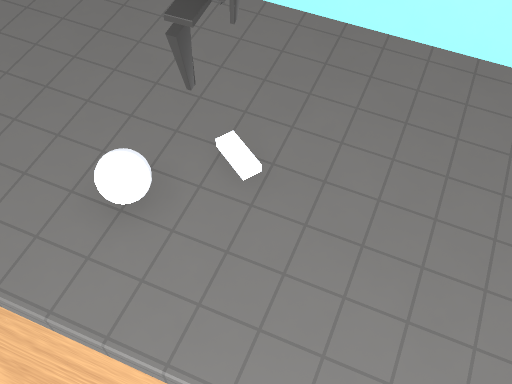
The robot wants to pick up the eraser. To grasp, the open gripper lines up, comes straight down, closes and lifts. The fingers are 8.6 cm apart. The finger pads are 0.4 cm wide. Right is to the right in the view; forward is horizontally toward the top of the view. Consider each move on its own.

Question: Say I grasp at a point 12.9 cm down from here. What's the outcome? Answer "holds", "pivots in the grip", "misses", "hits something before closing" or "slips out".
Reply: slips out

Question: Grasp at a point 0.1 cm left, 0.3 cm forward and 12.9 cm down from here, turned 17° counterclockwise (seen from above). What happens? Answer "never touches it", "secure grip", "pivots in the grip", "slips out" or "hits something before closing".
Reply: slips out

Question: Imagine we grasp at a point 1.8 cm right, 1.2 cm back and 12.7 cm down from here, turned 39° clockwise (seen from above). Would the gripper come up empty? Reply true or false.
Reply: false
